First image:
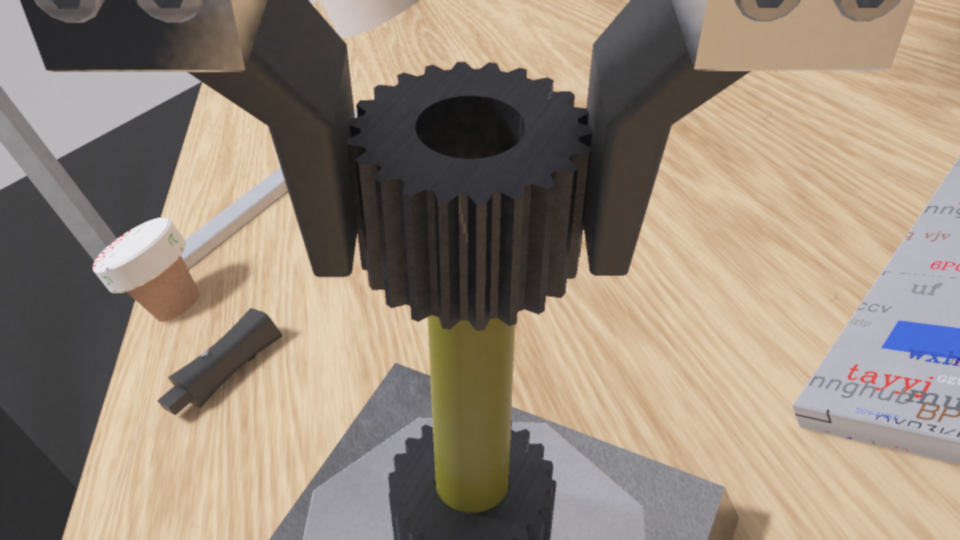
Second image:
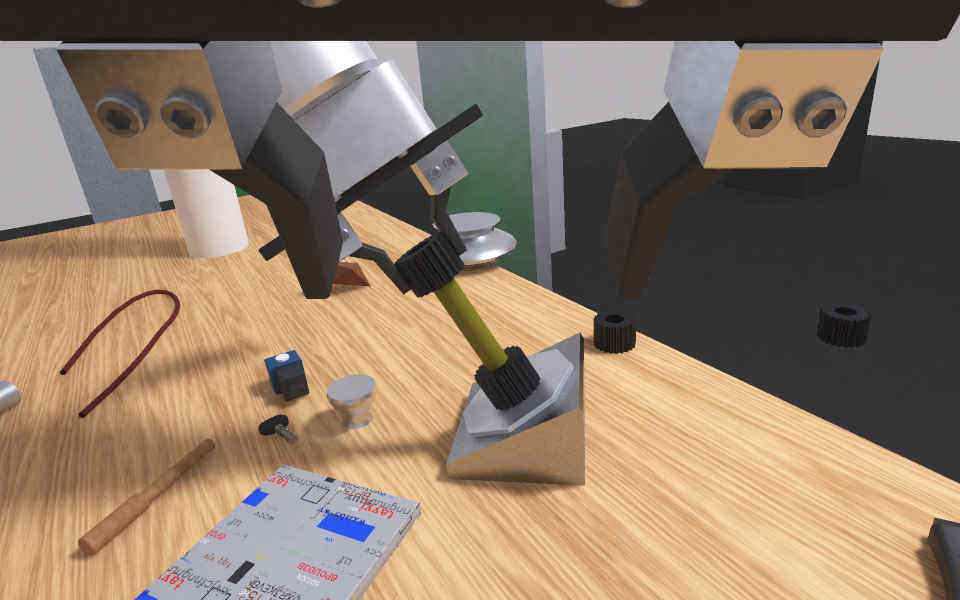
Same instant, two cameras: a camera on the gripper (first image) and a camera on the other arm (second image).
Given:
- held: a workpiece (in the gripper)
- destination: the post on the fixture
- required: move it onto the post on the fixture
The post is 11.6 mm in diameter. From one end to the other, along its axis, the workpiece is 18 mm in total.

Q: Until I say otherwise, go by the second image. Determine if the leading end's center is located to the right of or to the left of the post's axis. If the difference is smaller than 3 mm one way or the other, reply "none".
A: none
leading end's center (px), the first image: (470, 250)
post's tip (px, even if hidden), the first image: (471, 262)
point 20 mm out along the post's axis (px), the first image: (470, 129)
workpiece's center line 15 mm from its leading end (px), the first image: (470, 150)
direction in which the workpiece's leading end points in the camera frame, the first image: [-0.01, 0.73, 0.69]
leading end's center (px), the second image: (440, 280)
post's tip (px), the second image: (442, 284)
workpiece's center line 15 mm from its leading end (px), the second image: (422, 253)
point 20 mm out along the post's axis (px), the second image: (418, 248)
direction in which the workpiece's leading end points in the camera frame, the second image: [0.54, 0.80, 0.26]
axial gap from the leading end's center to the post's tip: 2.1 mm
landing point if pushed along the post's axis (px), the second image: (443, 284)
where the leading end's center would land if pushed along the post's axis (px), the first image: (470, 262)
